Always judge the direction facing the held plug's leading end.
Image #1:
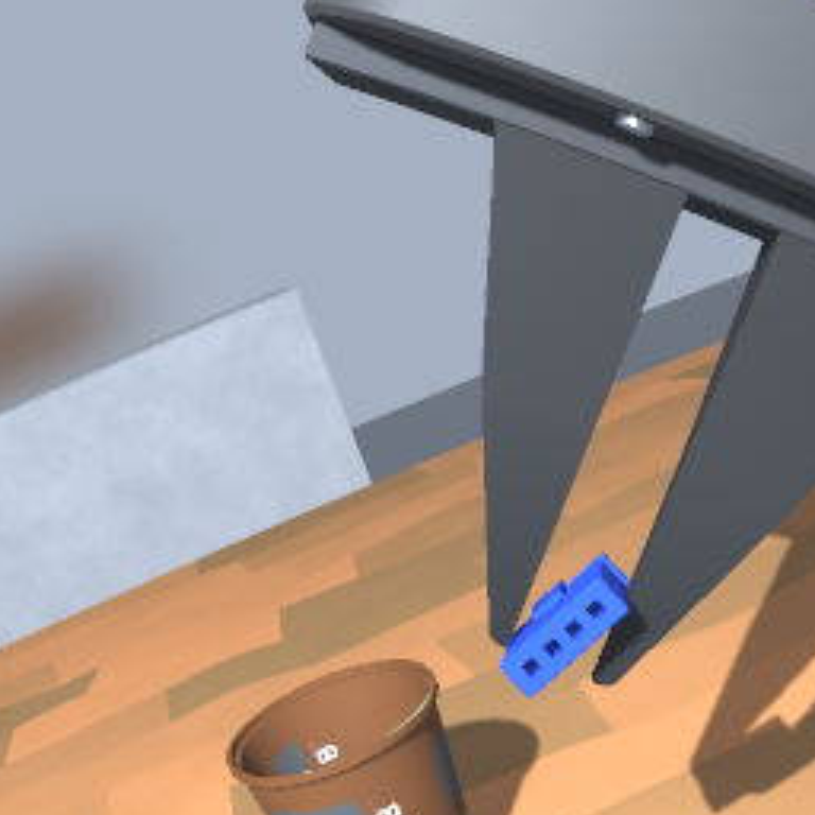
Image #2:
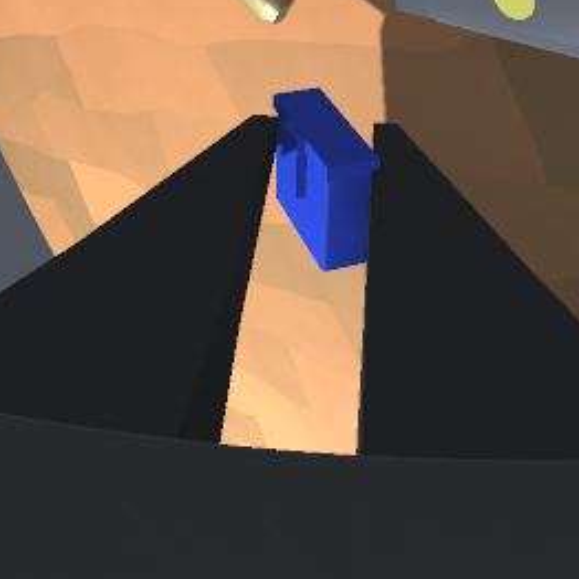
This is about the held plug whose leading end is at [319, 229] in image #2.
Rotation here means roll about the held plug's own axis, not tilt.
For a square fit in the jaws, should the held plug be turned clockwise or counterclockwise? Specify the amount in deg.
25° counterclockwise
